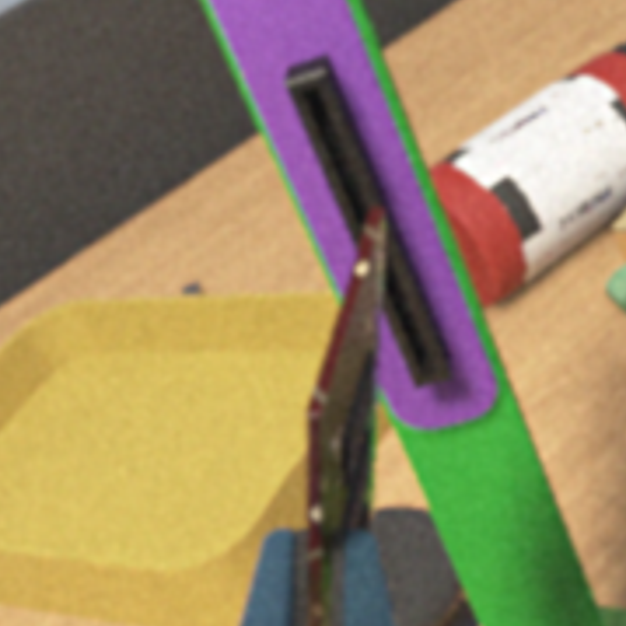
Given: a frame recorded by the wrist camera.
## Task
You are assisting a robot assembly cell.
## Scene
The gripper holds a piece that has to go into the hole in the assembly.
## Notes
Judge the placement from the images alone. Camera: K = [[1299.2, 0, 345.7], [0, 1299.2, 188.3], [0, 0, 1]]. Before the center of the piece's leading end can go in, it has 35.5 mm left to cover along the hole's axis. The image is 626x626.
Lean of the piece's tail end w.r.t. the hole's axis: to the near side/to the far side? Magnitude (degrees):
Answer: far side, 9 degrees
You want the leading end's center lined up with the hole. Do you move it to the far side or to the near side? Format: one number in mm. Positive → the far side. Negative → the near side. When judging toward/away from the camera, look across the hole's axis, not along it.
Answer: 0.6
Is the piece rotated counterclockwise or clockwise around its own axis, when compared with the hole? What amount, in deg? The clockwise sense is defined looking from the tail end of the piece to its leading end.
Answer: clockwise, 22 degrees
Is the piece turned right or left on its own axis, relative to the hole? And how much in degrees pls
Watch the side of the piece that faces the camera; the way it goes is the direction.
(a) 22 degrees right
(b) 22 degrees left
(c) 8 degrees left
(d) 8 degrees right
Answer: a
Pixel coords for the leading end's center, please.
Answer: (374, 368)
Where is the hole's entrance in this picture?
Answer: (373, 240)
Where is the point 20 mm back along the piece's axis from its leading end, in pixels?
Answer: (342, 480)
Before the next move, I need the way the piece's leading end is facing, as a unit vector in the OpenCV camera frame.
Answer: [0.21, -0.58, 0.79]
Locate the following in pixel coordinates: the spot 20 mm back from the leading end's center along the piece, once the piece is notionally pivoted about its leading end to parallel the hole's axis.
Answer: (369, 464)
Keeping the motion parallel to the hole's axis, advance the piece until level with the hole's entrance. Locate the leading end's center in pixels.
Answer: (380, 237)
